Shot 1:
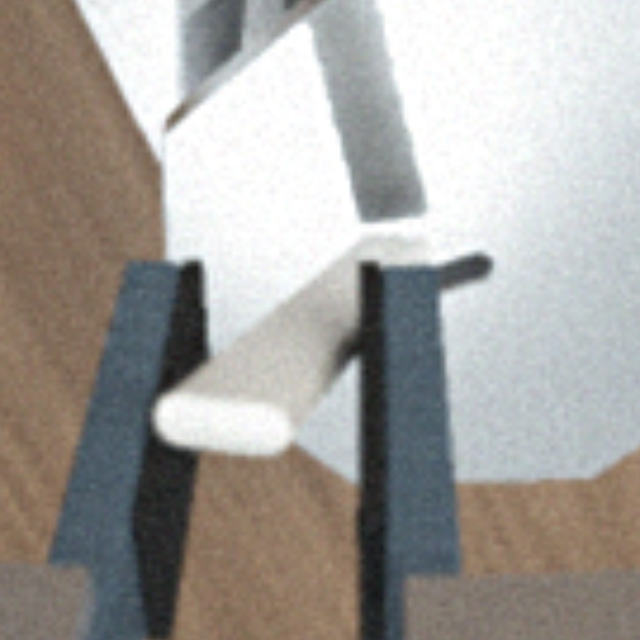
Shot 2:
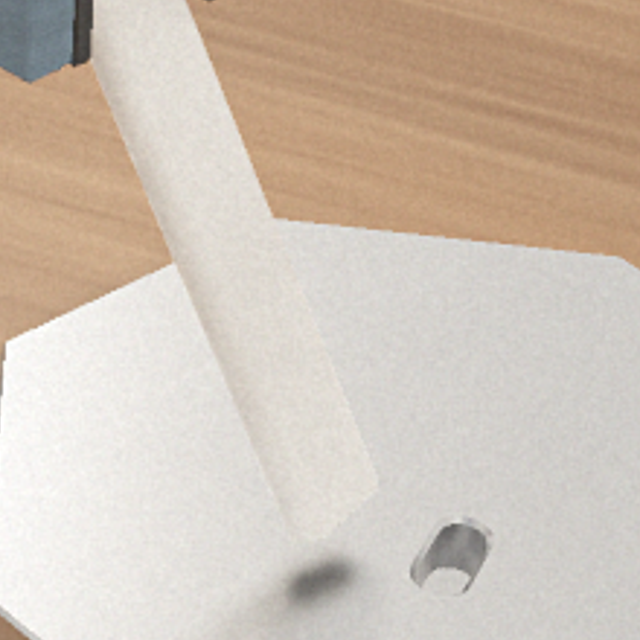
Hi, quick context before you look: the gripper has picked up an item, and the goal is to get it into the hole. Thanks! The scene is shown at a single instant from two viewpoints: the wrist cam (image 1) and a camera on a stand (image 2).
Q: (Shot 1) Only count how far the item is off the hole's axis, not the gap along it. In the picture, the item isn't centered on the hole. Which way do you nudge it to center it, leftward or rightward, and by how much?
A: Rightward, 6.5 mm
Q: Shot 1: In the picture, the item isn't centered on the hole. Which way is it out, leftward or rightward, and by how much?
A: Leftward, 6.5 mm
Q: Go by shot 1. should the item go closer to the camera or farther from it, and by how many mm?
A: farther from the camera, 7.9 mm
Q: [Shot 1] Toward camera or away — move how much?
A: 7.9 mm away from the camera.
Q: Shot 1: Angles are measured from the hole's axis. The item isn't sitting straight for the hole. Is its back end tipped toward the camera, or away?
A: Toward
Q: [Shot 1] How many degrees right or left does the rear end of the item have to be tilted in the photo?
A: 9° right.
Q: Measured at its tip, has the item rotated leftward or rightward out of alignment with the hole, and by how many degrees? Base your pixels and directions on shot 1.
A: Rightward, 9°
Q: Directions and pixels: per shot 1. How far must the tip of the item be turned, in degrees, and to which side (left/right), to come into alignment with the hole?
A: 9 degrees, left
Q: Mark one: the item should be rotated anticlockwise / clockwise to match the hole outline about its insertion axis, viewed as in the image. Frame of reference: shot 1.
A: anticlockwise
